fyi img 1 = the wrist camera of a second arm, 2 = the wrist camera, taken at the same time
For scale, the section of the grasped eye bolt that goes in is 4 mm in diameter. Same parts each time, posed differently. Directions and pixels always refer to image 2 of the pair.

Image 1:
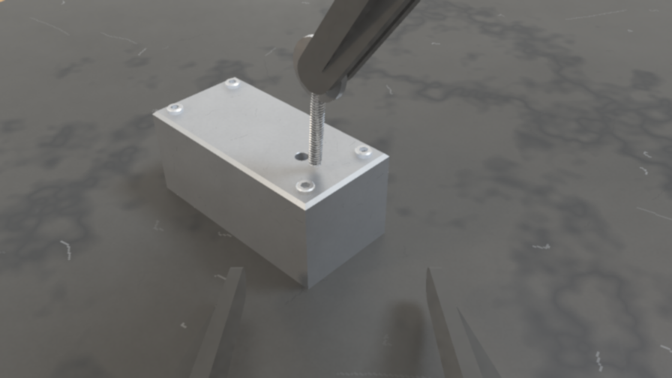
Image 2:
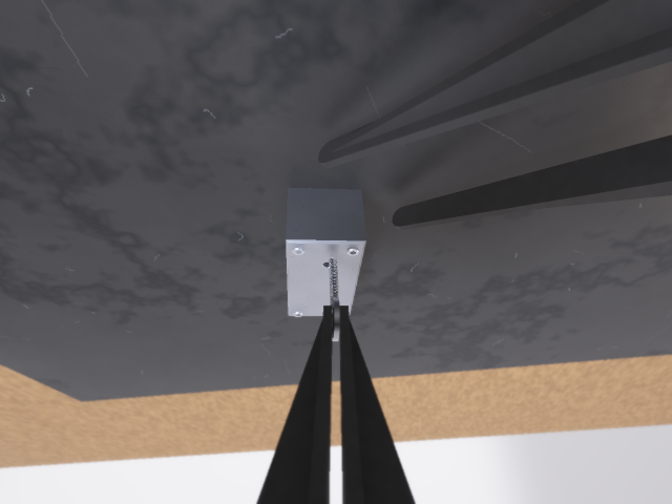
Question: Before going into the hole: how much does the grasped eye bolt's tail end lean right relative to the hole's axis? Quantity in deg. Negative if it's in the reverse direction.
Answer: -0.2
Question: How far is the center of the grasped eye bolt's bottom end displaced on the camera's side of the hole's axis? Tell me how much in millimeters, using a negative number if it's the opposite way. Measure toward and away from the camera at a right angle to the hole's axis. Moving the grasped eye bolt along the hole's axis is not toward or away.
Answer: 7.5
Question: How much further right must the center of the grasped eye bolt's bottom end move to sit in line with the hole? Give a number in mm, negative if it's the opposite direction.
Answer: -2.7
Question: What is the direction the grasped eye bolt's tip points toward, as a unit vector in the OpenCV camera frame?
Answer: [-0.03, -0.78, 0.63]

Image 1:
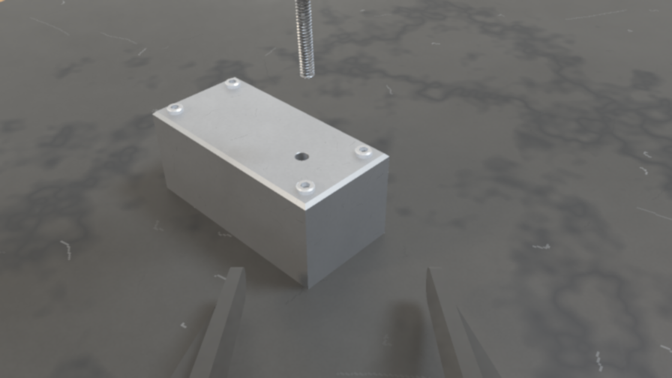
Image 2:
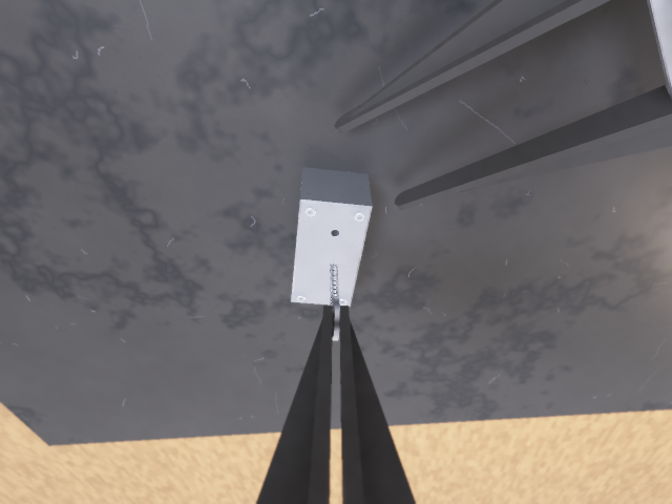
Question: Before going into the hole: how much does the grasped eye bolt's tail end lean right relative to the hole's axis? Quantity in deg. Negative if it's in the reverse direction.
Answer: 0.8
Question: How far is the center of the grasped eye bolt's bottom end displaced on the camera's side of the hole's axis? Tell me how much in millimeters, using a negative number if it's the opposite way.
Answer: 2.2
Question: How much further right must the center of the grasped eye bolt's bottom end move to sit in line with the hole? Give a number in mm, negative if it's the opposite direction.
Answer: 1.1
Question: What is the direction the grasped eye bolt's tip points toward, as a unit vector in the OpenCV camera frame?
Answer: [-0.03, -0.67, 0.74]

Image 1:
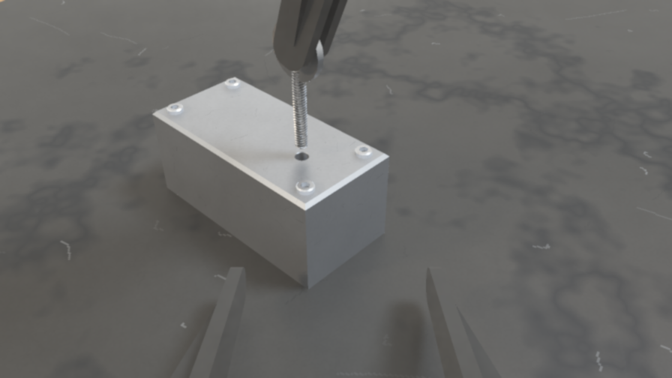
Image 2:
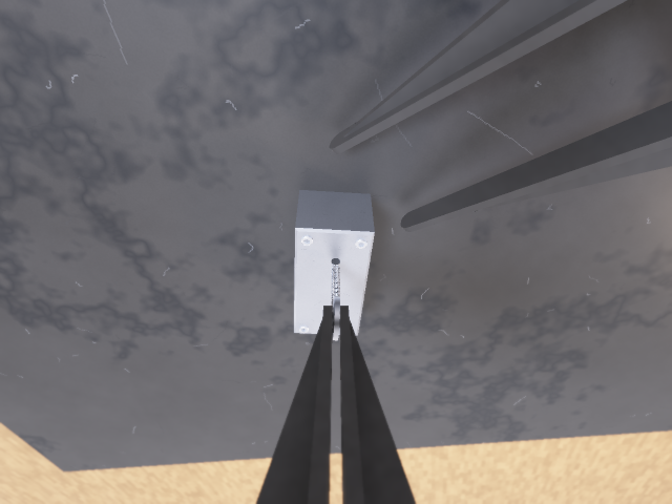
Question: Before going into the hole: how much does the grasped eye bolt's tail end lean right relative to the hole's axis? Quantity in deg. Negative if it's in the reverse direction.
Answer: 0.0
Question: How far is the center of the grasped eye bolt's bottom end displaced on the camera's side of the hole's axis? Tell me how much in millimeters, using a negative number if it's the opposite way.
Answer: 0.0
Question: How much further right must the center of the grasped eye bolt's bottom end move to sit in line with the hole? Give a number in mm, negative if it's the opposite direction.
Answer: 0.0
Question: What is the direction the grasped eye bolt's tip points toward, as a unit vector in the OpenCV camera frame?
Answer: [0.00, -0.65, 0.76]
